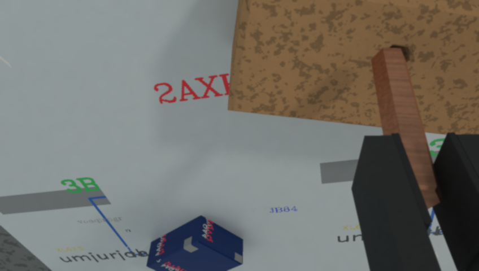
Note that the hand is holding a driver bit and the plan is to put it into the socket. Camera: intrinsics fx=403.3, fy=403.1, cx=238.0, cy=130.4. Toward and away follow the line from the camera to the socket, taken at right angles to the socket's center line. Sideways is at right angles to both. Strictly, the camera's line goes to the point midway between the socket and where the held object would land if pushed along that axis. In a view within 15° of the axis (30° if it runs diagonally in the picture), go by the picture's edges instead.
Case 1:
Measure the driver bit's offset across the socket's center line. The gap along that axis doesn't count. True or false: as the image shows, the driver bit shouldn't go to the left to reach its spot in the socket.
True
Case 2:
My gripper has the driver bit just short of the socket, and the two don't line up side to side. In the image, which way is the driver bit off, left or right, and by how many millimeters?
Left, 1.5 mm
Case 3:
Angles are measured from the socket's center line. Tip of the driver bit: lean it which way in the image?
Left
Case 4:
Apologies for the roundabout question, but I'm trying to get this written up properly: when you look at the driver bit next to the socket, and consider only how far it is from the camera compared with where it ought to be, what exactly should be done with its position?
Move it farther from the camera
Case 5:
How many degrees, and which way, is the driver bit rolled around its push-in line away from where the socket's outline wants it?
9° counterclockwise.
